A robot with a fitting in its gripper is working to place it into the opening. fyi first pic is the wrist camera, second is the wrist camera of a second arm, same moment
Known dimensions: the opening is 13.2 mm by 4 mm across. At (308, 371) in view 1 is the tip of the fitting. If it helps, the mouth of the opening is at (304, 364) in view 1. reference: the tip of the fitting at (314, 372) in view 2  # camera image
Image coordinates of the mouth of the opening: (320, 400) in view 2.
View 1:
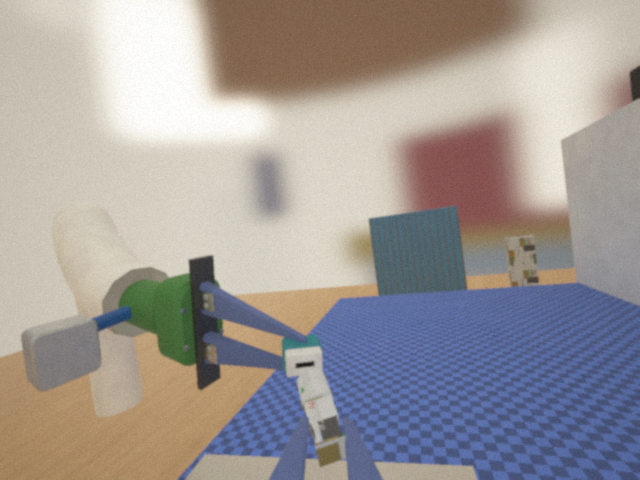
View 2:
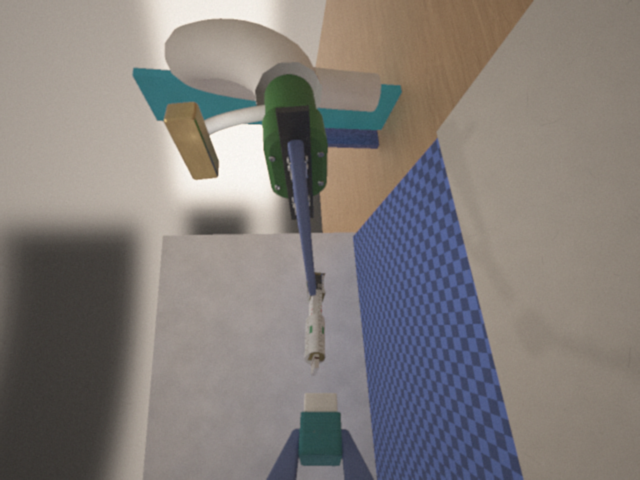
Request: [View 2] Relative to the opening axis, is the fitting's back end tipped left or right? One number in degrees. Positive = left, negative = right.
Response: 1

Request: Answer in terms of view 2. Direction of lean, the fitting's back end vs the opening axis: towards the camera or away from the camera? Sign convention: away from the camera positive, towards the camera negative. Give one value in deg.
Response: 0

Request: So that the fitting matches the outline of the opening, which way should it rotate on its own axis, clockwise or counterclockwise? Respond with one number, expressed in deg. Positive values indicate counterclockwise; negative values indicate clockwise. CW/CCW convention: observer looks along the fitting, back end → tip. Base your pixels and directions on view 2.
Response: -10

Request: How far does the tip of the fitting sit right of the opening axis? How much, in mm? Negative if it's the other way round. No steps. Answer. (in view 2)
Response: -3.3

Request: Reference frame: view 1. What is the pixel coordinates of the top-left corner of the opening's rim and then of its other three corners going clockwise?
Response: (295, 363), (314, 360), (314, 366), (295, 368)

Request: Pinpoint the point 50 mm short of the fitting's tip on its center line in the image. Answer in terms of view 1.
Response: (325, 429)

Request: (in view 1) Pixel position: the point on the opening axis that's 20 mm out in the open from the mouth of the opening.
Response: (309, 381)

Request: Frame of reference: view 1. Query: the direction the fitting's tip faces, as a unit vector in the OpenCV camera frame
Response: [-0.20, -0.13, 0.97]

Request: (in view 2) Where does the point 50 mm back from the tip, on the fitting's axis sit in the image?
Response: (315, 294)

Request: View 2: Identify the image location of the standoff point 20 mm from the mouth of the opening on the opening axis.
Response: (320, 361)

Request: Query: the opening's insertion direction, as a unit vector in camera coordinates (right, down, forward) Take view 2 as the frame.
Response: [-0.01, 0.71, -0.70]

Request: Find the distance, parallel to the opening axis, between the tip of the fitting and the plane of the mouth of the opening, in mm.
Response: 14.5 mm

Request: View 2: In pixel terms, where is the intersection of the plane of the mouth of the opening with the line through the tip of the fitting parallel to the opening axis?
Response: (314, 401)

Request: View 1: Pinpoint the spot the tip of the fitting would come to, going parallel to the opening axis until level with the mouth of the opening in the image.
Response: (305, 360)
